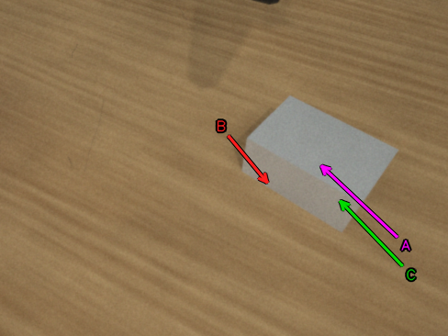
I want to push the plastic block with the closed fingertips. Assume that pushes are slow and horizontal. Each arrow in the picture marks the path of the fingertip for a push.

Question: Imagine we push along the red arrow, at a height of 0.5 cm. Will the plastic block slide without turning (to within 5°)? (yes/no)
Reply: no
